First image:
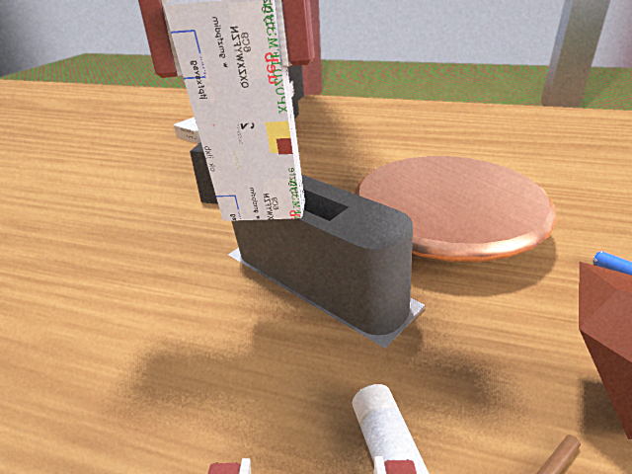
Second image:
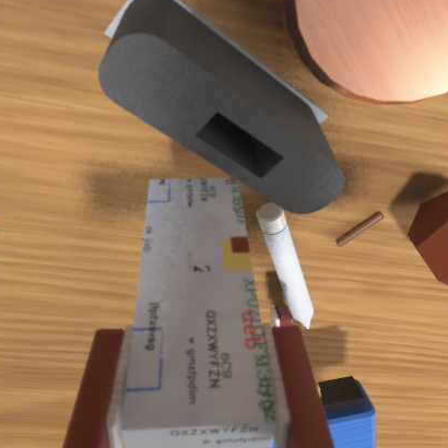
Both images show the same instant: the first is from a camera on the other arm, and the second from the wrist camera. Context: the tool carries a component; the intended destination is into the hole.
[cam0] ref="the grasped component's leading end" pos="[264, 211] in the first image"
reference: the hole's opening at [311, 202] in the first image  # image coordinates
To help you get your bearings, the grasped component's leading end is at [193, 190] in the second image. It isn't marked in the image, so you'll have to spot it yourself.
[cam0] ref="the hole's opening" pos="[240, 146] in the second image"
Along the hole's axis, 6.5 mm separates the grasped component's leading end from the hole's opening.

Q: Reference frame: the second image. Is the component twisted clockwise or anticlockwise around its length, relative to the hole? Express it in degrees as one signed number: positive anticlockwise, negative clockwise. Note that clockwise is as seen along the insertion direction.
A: 38

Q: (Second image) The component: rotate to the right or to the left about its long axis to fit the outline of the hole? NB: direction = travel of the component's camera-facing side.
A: Right

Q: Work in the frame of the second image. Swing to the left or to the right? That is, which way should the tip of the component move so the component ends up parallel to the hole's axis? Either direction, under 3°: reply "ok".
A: ok

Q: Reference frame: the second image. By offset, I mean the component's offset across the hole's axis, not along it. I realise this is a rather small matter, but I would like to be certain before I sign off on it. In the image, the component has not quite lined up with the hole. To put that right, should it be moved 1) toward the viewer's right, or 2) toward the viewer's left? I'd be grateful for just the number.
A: 1

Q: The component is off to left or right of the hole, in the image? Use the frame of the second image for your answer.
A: Left

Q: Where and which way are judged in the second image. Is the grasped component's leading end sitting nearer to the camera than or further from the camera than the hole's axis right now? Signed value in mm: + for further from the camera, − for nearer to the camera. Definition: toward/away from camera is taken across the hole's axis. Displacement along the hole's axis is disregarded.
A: 13.8

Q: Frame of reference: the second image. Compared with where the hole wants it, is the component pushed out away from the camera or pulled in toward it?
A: Pushed out

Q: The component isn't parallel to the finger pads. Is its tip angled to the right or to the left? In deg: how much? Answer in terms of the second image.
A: 1° left
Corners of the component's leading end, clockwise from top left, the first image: [229, 204], [304, 201], [302, 218], [223, 221]
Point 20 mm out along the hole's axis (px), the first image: [305, 162]
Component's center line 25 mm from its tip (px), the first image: [253, 156]
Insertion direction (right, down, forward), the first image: [0.09, 0.79, 0.61]
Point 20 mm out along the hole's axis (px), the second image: [246, 181]
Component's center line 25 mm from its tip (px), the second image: [195, 242]
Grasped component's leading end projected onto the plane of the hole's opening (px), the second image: [193, 179]
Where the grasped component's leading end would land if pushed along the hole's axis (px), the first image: [267, 223]

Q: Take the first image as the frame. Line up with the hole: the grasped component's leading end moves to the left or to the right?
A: Right

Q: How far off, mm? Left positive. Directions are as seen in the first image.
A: 20.4 mm
